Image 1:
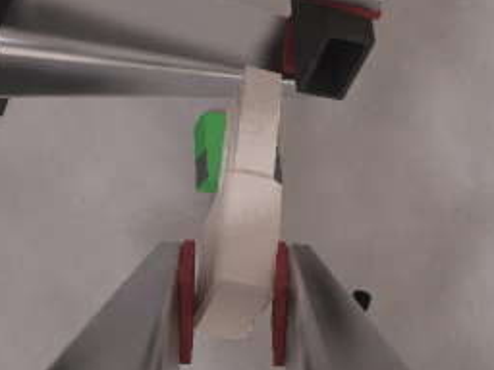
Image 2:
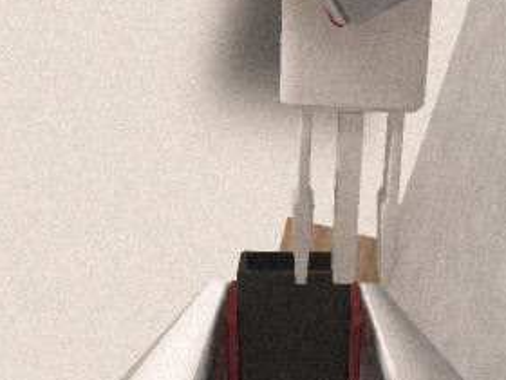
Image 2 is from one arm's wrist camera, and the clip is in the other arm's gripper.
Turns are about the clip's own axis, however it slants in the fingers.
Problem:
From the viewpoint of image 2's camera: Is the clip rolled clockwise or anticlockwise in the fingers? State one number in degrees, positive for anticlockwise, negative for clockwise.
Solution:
-14.7

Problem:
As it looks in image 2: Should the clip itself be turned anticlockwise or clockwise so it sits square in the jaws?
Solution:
Anticlockwise

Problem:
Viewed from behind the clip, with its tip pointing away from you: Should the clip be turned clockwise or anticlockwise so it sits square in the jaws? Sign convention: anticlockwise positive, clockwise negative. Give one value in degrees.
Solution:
14.7

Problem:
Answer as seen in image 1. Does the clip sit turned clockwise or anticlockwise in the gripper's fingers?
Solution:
Clockwise
